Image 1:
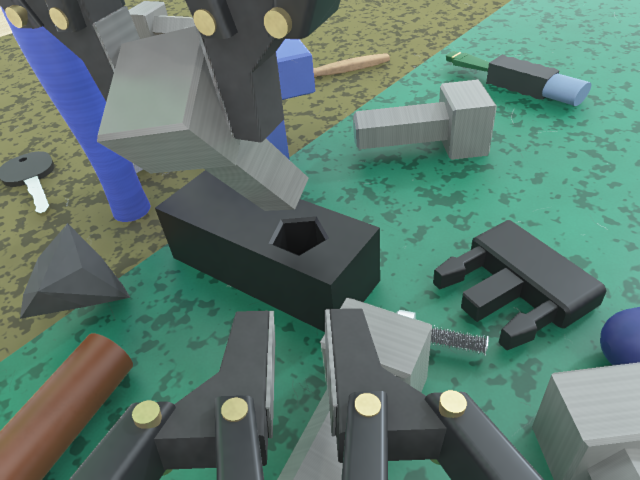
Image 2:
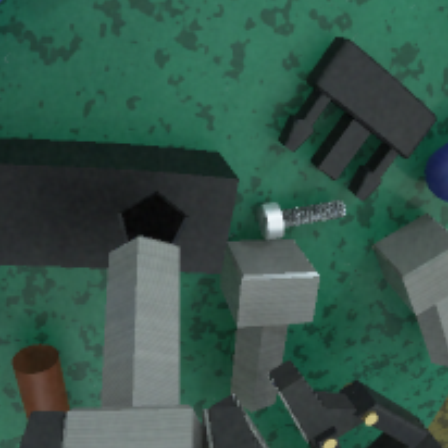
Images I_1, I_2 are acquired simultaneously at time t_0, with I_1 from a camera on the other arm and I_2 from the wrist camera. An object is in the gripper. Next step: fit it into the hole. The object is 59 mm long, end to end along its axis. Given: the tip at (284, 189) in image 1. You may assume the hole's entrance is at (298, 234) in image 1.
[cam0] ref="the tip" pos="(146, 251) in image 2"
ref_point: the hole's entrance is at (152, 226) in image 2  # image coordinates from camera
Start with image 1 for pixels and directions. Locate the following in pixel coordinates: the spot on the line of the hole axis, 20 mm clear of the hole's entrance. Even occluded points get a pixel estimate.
(291, 183)
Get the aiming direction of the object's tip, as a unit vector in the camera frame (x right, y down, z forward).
[0.42, 0.30, 0.86]
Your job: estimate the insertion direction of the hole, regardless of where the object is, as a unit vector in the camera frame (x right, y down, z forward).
[0.08, 0.74, 0.67]
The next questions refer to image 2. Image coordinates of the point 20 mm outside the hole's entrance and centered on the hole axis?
(162, 261)
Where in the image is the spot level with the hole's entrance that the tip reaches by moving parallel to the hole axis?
(140, 223)
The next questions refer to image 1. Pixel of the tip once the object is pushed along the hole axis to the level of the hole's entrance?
(291, 229)
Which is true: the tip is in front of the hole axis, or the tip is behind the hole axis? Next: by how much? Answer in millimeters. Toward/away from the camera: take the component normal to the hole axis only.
behind, 2.7 mm
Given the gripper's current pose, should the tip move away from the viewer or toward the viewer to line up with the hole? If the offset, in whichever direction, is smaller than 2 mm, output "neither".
toward
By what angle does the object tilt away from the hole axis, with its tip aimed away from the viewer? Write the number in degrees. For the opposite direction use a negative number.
24.6
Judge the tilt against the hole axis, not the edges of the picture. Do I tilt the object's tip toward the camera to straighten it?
Yes.
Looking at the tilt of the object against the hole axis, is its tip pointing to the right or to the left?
right
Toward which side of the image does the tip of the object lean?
Right
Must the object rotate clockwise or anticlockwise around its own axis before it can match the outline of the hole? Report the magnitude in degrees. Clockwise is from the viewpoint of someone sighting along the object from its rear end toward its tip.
clockwise, 19.2°
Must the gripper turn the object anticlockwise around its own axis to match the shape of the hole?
no
